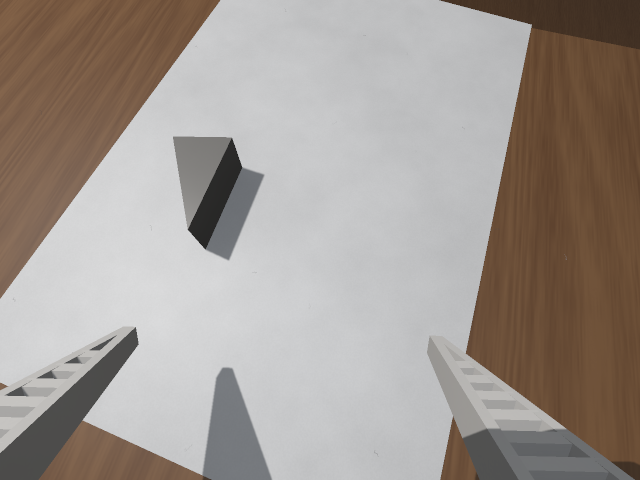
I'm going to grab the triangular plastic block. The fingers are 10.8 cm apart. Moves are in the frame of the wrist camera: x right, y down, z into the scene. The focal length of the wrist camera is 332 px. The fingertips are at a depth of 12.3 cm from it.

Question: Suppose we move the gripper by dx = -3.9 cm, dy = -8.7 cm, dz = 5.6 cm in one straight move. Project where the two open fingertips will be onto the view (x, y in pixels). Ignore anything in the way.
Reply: [121, 143] and [321, 150]

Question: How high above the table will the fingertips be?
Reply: 2.8 cm

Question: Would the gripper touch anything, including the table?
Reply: No.

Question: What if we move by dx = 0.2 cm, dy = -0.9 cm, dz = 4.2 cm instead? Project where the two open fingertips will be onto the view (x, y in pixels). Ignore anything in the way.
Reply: [188, 293] and [405, 300]

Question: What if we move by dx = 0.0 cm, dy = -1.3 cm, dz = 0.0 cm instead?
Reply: [137, 300] and [428, 308]

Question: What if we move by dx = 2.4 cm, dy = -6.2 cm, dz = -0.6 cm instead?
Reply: [196, 164] and [502, 174]

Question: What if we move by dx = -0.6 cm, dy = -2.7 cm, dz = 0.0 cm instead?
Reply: [121, 261] and [412, 270]

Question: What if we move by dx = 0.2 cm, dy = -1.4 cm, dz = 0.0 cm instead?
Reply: [143, 297] and [434, 306]

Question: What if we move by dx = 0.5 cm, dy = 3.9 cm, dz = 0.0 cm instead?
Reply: [150, 440] and [441, 448]
